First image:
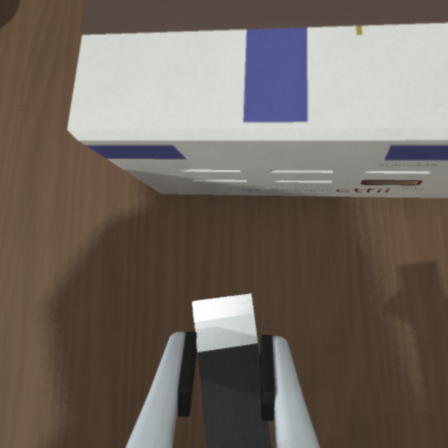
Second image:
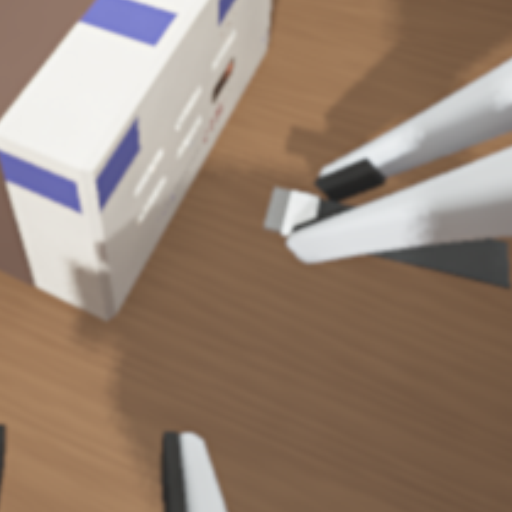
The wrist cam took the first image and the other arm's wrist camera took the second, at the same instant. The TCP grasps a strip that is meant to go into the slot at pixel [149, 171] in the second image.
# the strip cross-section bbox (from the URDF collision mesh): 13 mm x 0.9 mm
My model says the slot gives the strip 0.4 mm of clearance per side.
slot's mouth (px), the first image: (210, 170)
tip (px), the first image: (222, 297)
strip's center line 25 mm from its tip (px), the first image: (237, 428)
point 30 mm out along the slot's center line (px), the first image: (202, 306)
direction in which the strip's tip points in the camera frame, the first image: [-0.13, -0.91, 0.38]
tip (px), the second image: (269, 207)
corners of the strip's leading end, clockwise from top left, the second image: (274, 187), (274, 190), (263, 229), (263, 226)
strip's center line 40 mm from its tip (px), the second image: (460, 253)
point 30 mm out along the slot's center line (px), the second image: (271, 220)
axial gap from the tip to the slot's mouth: 28.0 mm
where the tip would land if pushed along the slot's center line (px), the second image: (157, 163)
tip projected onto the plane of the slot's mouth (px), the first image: (227, 172)
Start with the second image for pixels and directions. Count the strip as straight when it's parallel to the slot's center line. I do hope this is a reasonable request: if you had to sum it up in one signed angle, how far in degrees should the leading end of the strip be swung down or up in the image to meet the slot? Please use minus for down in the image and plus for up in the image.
+8°
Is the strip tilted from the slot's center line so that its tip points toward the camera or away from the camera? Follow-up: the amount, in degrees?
toward, 5°
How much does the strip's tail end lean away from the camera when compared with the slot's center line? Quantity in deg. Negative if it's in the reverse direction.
5
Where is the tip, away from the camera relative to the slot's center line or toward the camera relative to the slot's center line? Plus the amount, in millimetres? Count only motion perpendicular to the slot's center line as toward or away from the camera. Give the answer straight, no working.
away, 3.6 mm
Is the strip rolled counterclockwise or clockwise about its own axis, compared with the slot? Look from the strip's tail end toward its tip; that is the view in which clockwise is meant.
clockwise
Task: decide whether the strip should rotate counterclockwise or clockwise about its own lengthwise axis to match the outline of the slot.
counterclockwise
